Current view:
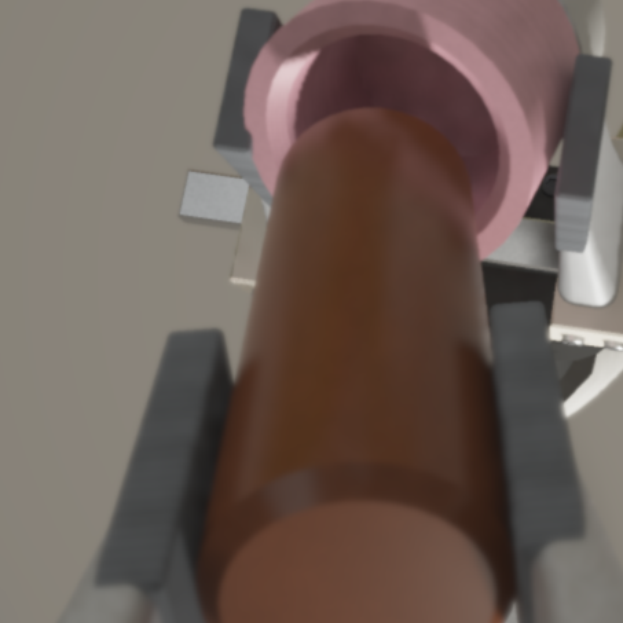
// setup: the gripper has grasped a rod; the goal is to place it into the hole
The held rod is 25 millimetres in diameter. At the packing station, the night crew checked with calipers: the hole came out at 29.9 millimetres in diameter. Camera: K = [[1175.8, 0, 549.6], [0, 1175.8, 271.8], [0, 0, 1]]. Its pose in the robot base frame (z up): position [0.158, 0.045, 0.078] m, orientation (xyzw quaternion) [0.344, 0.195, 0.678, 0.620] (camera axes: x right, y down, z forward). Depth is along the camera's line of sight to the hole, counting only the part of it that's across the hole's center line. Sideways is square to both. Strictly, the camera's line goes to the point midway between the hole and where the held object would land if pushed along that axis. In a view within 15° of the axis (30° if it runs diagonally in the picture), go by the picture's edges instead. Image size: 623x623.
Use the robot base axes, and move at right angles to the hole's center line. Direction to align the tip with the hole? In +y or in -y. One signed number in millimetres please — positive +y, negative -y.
0.9

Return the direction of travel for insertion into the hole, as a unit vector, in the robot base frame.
[0.95, 0.18, 0.25]

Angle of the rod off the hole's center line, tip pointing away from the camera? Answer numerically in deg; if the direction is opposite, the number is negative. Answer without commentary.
15
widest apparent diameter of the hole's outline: 230 px
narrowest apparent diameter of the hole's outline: 187 px
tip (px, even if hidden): (374, 192)

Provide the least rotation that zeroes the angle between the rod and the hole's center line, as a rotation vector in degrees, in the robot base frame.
[-5, -1, 20]
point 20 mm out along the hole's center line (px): (326, 223)

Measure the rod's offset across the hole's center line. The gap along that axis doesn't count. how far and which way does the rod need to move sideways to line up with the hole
2.3 mm left

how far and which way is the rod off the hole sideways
2.3 mm right
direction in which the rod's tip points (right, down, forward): [-0.11, -0.50, 0.86]

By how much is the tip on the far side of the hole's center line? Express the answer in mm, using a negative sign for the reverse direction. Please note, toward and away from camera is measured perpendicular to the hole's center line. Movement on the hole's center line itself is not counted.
3.2

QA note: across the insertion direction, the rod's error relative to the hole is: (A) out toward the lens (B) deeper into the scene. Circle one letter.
B
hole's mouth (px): (386, 147)
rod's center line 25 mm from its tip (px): (371, 290)
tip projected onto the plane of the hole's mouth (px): (388, 174)

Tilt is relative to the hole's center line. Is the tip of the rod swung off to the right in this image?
No.
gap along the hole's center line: 5.0 mm
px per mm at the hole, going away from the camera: 6.3
